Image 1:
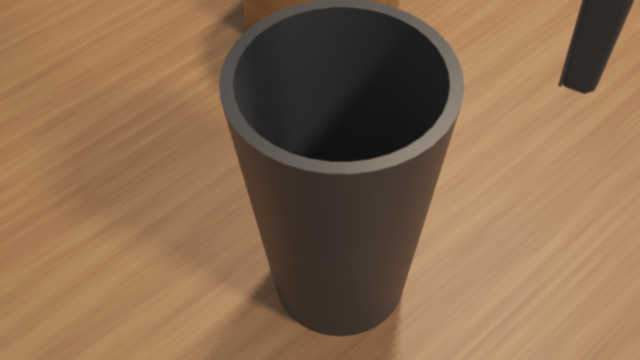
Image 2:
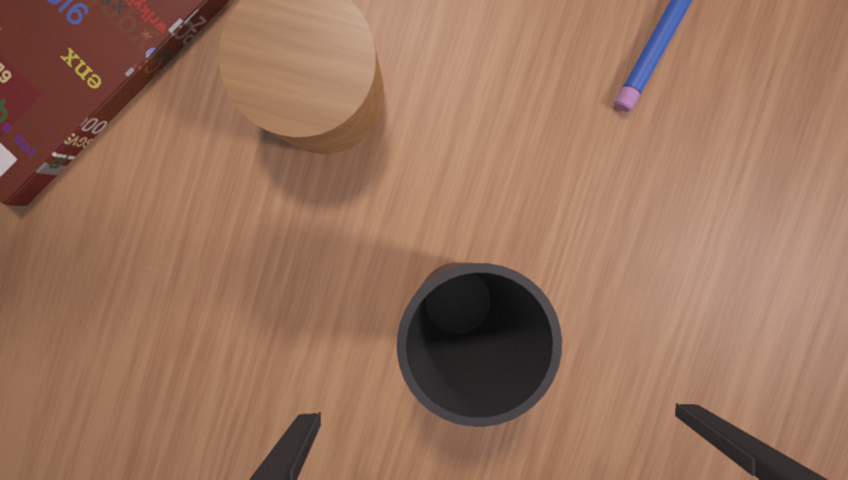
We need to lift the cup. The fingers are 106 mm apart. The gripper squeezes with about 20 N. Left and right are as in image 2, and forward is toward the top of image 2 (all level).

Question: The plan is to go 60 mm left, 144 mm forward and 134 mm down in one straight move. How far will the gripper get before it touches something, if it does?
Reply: About 141 mm
